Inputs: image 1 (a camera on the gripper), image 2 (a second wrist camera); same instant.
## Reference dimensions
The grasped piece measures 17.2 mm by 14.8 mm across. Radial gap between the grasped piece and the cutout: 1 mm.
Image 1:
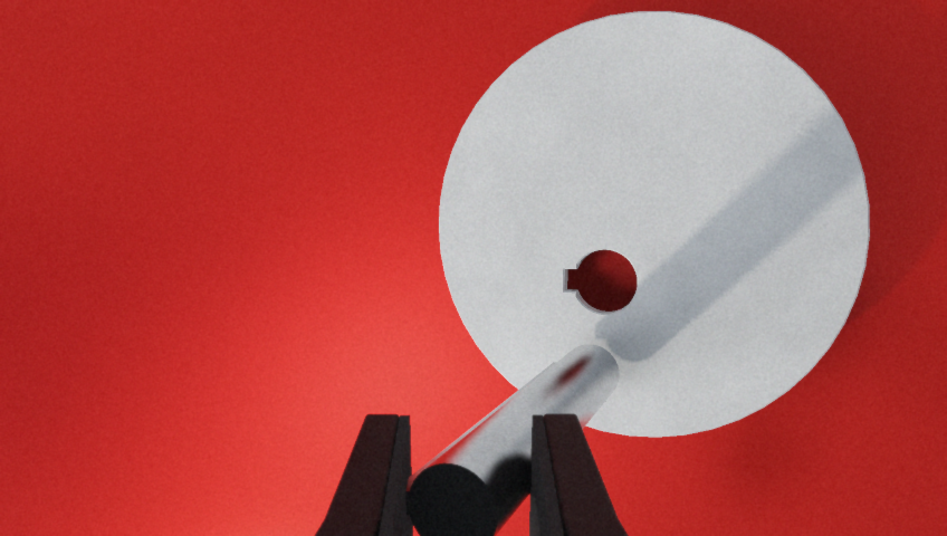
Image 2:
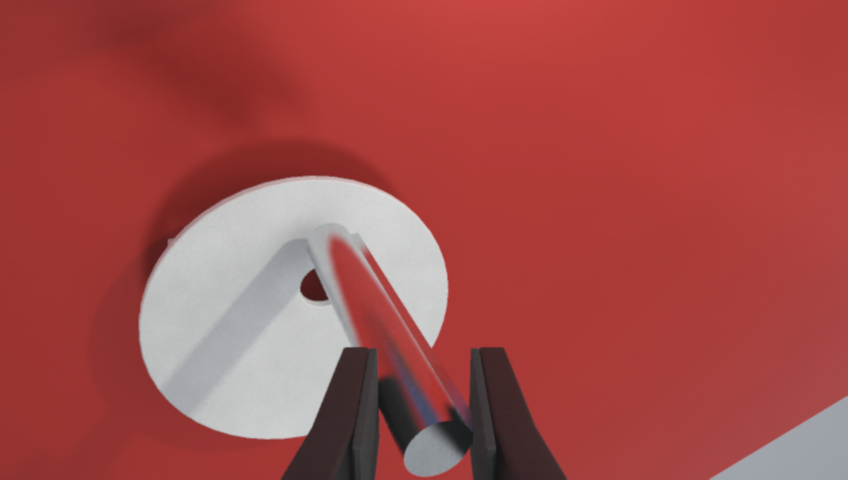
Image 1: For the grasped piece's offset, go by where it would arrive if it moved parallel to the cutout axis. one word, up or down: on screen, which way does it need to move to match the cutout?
up
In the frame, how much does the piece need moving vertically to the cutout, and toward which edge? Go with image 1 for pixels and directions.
22.2 mm, toward the top edge
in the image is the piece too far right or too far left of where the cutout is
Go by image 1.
too far left
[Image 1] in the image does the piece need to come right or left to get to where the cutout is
right
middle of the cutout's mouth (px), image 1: (604, 281)
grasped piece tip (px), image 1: (590, 372)
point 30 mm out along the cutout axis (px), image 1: (577, 298)
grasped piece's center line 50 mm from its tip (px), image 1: (531, 431)
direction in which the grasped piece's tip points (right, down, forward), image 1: [0.37, -0.12, 0.92]
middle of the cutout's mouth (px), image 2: (324, 286)
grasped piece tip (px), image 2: (329, 243)
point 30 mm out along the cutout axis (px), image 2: (345, 336)
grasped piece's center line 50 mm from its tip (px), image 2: (377, 333)
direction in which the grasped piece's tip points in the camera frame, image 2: [-0.37, -0.45, 0.81]
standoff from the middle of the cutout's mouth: 9.6 mm
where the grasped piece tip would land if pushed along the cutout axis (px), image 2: (322, 230)
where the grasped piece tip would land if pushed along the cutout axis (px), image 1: (598, 364)
